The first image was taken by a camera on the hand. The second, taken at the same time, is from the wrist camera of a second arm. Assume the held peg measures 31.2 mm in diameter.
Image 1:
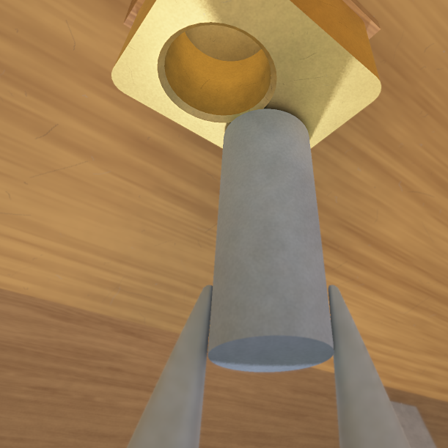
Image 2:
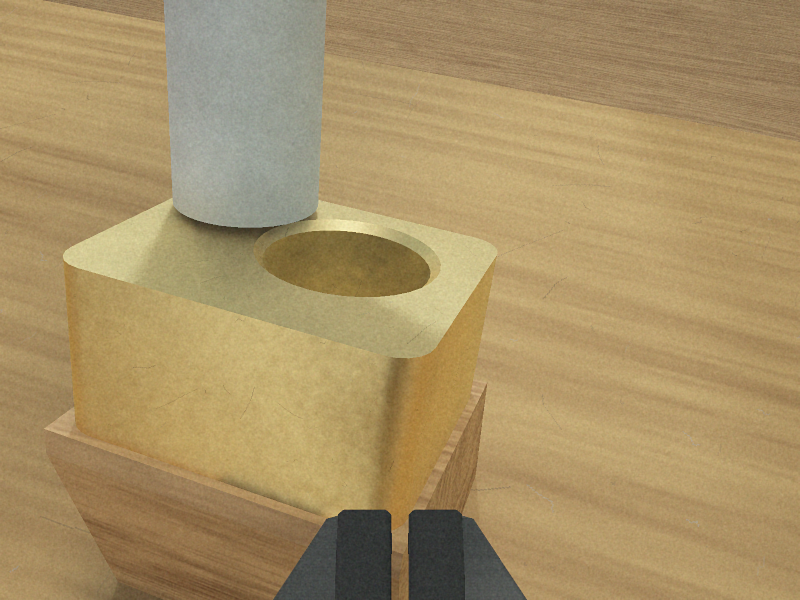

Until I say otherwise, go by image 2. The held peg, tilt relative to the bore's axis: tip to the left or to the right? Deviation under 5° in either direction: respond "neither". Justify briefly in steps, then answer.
Tip at (246, 201)
30 mm back along its center line: (246, 60)
If it were straight, that would be at (251, 60)
The difference has a component of 5.4 px to the left
At about 5.05 px/mm, that's 5.4 / 5.05 = 1.1 mm
Its rear end leans asin(1.1 / 30) = 2° that way, so its tip points to the right
=> neither
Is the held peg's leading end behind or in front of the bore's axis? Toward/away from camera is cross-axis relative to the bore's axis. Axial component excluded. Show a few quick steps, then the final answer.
Image 2: tip at (246, 201), bore at (348, 254)
Image 1: tip at (266, 141), bore at (217, 78)
Let g be the gap along the axis, d the offset away from image 2's camera, and s the offset to the right in image 2
s ≈ -21.7 mm
In image 2 it looks 9.3 mm out along the axis: 0.92 g + 0.4 d + 0.03 s = 9.3
In image 1 it looks 18.7 mm out along the axis: 0.59 g + 0.8 d - 0.03 s = 18.7
Solving: g = 1.5 mm, d = 21.5 mm
=> behind
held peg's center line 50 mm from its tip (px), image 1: (269, 266)
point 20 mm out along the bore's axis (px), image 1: (211, 120)
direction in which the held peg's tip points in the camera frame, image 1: [-0.03, -0.78, 0.62]
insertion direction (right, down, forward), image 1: [0.00, -0.77, 0.63]
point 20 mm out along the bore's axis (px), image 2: (357, 157)
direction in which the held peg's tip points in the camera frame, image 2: [-0.08, 0.89, 0.44]
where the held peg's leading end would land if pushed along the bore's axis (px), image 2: (246, 208)
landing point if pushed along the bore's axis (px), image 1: (266, 138)
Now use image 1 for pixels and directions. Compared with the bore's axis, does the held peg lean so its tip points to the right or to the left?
left
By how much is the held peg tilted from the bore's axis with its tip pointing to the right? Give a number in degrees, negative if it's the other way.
-2
